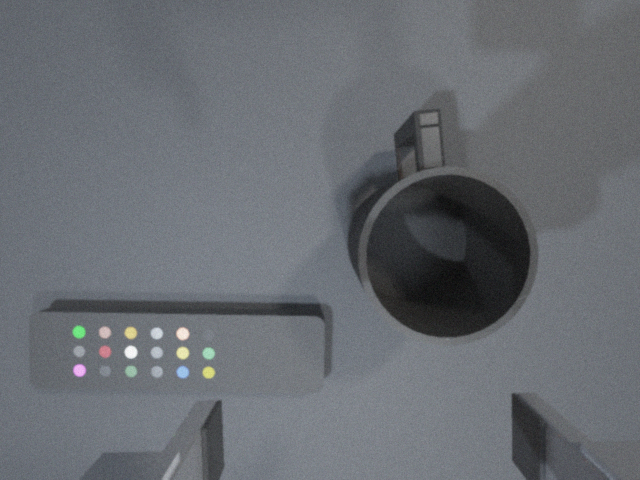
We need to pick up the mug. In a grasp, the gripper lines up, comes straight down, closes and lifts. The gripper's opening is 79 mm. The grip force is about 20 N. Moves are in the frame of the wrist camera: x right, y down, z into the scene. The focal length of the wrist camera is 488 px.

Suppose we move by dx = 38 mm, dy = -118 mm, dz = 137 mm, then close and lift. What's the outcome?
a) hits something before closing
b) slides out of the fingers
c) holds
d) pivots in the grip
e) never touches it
c

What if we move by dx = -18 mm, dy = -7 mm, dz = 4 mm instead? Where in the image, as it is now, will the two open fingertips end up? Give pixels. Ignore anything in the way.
[163, 404] and [442, 397]
